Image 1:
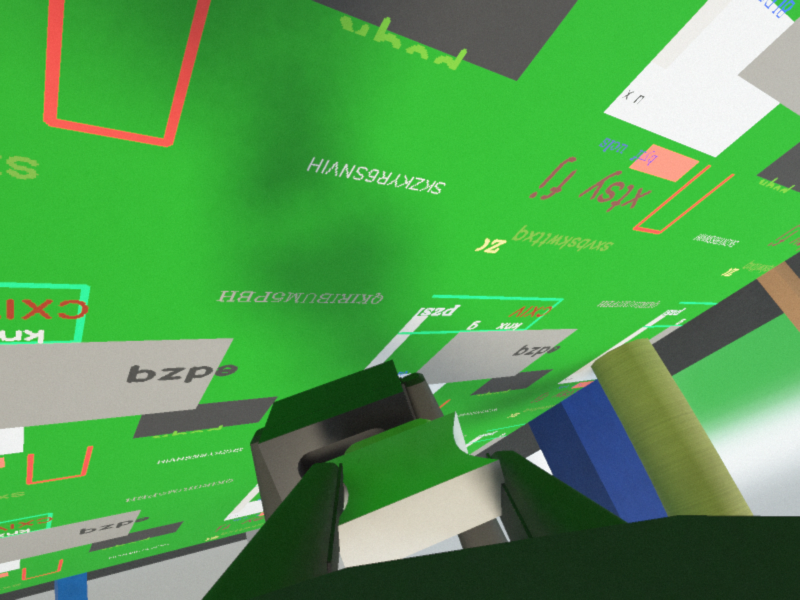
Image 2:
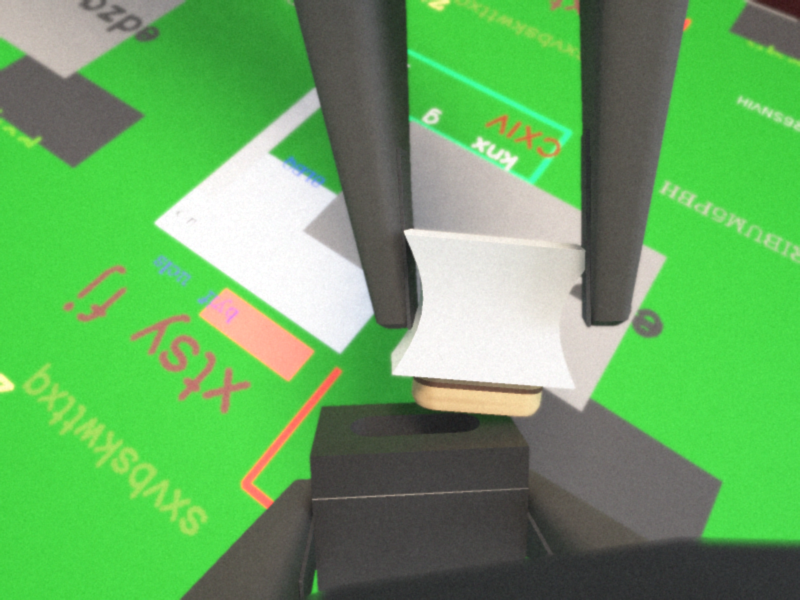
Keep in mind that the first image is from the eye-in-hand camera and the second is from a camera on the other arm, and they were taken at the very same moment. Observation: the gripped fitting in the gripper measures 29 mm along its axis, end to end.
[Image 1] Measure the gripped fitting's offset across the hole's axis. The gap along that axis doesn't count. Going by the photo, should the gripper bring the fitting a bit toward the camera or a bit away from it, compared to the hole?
A bit away from the camera, 2.7 mm.
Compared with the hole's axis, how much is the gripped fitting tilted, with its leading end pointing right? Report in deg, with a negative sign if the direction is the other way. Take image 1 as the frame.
-7
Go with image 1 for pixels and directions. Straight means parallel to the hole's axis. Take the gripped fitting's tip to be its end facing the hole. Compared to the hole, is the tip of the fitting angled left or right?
Left.
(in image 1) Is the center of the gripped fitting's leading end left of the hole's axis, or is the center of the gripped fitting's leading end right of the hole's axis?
Right
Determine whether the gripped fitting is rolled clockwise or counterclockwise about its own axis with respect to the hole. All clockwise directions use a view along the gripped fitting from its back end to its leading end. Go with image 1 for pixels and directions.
Clockwise
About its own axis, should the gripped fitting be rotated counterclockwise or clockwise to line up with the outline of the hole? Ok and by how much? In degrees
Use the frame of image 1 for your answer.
Counterclockwise, 2 degrees
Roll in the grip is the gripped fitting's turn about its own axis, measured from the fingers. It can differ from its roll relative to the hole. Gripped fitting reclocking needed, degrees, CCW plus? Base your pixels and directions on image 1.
-15°
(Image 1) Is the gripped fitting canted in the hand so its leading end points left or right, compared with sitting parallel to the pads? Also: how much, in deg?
Left, 9 degrees
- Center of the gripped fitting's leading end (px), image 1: (390, 445)
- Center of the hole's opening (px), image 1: (346, 456)
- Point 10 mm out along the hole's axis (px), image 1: (346, 478)
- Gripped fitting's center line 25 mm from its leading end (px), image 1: (420, 507)
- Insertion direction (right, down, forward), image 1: [-0.11, -0.16, 0.98]
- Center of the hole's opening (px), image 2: (415, 424)
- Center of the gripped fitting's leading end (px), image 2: (474, 403)
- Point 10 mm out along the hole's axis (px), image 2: (414, 368)
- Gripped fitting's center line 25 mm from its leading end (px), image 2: (493, 261)
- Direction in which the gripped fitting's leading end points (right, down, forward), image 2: [-0.09, 0.97, 0.22]
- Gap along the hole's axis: 3.2 mm
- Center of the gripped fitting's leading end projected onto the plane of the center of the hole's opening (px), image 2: (474, 420)
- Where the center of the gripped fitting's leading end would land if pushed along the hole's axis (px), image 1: (389, 439)
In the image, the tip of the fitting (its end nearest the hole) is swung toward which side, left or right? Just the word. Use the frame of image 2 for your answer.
left
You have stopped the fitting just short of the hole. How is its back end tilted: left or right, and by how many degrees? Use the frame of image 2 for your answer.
Right, 7°
